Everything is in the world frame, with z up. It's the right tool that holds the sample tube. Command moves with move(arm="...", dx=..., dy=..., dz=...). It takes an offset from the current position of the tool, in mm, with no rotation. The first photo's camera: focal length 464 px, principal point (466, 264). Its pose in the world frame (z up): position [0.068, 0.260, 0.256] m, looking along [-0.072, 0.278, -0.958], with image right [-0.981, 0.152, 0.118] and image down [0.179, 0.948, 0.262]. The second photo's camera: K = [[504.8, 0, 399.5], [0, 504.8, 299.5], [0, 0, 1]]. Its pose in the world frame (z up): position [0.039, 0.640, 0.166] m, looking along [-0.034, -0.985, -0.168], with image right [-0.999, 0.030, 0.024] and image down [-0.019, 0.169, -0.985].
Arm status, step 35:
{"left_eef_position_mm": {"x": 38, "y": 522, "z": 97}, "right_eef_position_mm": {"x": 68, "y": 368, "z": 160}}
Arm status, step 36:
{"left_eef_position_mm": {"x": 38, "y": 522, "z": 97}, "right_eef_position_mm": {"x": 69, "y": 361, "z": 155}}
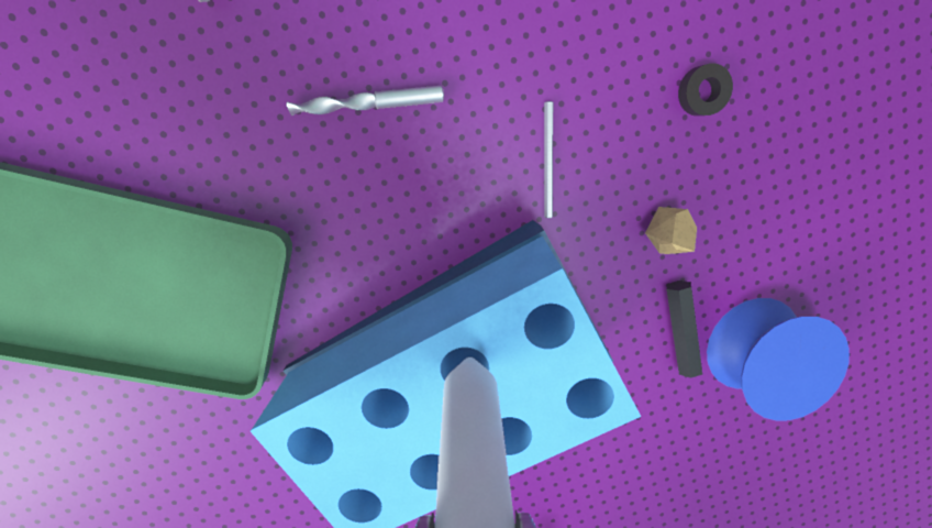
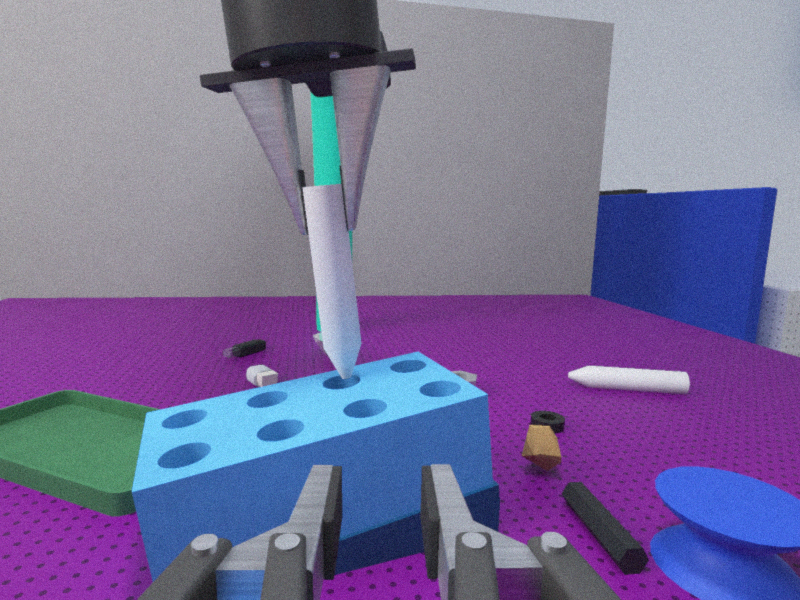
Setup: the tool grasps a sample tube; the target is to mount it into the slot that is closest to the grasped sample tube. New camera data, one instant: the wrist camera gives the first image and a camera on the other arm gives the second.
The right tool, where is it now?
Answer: {"x": 69, "y": 361, "z": 155}
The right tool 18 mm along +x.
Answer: move(arm="right", dx=18, dy=0, dz=0)
